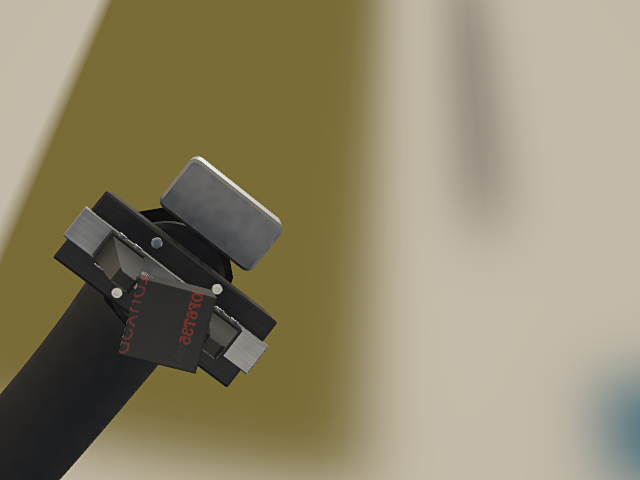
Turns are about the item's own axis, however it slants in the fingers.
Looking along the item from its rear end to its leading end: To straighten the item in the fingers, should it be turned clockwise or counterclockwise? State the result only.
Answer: counterclockwise

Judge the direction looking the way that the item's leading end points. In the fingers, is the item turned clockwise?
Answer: yes

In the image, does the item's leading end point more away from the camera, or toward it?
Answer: toward

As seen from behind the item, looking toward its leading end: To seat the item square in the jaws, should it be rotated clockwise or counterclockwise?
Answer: counterclockwise

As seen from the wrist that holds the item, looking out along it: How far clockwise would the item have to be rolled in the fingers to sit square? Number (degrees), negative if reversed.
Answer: -23
